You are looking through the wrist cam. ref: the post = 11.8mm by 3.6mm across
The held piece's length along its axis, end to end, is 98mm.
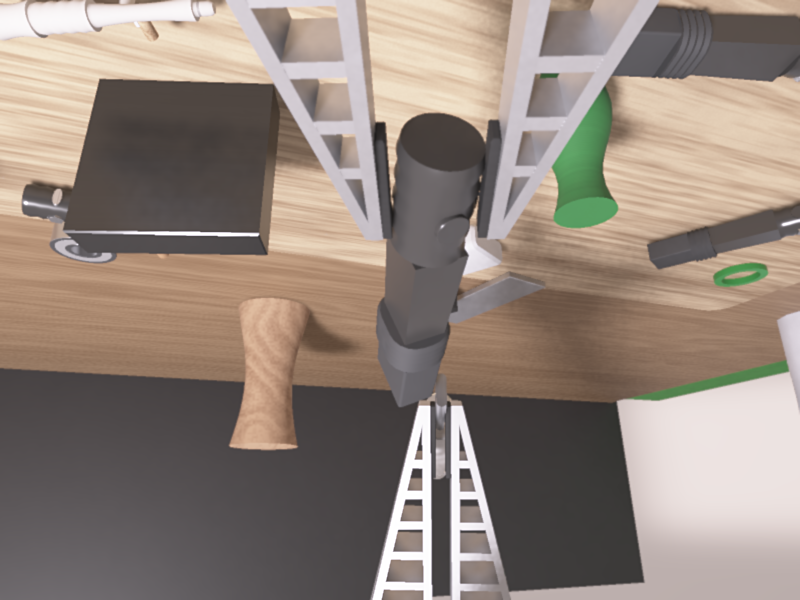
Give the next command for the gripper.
Swing the held piece's tail end 7° to the left and 8° nearer to the camera, pivoting on its leading end. Turn it 23° clockwise, as seen from its tail end. Move the held piece 13 mm to the right and 5 mm nearer to the camera. Then slide it straight on.

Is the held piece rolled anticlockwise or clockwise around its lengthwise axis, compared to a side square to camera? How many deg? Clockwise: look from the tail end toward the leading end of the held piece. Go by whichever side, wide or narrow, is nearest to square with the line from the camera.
anticlockwise, 31°

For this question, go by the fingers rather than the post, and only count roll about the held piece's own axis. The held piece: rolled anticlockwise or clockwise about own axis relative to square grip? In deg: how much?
anticlockwise, 23°
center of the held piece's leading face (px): (404, 376)
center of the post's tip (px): (441, 389)
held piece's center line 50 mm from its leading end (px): (418, 288)
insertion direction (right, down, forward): [0.05, 0.47, 0.88]
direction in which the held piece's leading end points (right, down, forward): [-0.07, 0.58, 0.81]
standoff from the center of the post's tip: 2 mm
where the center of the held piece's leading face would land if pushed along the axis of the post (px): (404, 378)
